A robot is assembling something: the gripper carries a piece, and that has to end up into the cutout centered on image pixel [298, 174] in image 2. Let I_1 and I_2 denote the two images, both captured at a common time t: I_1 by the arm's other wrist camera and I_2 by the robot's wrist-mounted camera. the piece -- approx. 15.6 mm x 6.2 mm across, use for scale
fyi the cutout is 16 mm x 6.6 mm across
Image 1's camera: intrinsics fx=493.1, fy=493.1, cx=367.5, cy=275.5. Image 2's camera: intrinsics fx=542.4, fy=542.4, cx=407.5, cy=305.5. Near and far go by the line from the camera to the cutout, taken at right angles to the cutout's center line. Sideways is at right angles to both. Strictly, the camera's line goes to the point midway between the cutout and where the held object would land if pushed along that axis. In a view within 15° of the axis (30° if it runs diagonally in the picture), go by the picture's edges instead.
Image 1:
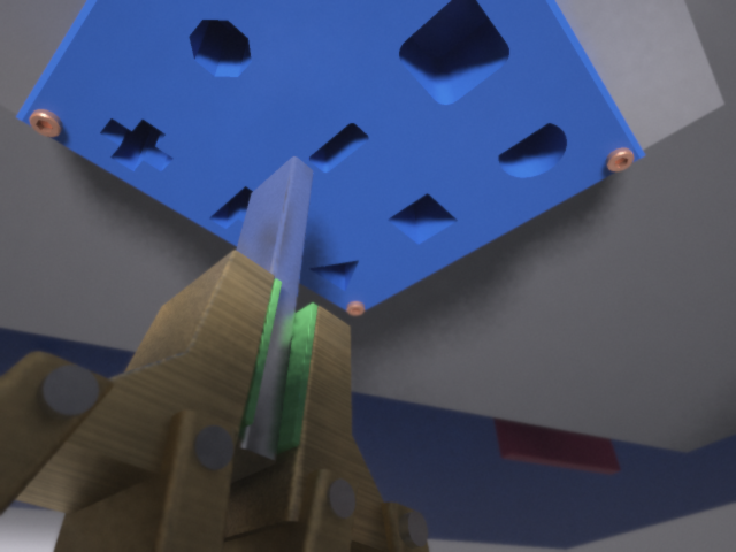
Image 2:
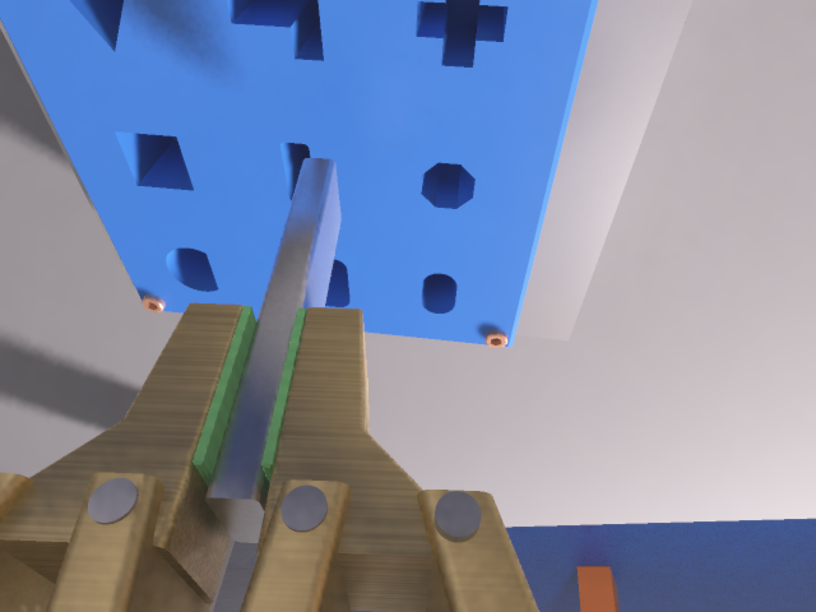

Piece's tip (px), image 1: (281, 184)
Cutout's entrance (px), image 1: (338, 148)
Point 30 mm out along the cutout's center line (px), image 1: (336, 235)
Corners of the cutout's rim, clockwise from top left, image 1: (306, 159), (352, 121), (370, 138), (325, 173)
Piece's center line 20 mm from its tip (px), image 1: (269, 244)
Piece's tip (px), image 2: (323, 191)
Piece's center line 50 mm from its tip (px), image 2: (271, 414)
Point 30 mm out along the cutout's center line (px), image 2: (258, 261)
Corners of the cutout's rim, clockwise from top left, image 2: (279, 141), (308, 144), (316, 203), (289, 201)
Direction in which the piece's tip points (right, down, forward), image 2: [0.04, -0.76, 0.65]
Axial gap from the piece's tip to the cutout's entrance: 16.0 mm
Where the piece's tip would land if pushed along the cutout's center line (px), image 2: (339, 149)
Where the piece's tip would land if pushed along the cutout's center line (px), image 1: (287, 140)

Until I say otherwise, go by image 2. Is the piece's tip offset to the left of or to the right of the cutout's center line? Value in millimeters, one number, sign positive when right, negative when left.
+6.1

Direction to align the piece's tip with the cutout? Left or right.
Left

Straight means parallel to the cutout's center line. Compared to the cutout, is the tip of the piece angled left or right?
Left.

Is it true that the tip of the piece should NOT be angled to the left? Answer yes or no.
yes

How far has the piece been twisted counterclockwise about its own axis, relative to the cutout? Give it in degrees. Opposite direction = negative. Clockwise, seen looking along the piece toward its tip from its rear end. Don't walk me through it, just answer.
0

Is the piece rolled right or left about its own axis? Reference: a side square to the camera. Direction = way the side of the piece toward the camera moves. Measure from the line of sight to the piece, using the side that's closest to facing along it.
Left

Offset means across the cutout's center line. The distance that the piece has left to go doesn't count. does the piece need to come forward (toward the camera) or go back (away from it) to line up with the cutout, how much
back, 11.0 mm

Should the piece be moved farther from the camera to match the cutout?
Yes
